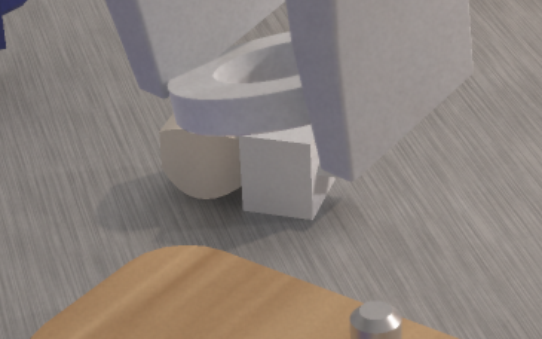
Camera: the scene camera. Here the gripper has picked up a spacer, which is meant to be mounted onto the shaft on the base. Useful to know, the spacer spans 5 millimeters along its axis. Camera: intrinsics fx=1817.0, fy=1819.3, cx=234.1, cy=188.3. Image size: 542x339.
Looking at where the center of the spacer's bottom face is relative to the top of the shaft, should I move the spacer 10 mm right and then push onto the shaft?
No. Tilt the spacer's top 10.0 deg right and 13.2 deg toward the camera, pivoting on its leading end. Then make that move, and guide it straight on.
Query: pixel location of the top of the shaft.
(375, 310)
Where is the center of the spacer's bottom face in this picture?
(292, 96)
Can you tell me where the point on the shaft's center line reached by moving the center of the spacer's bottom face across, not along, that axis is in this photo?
(372, 95)
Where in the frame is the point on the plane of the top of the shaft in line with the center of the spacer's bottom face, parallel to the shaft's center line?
(300, 310)
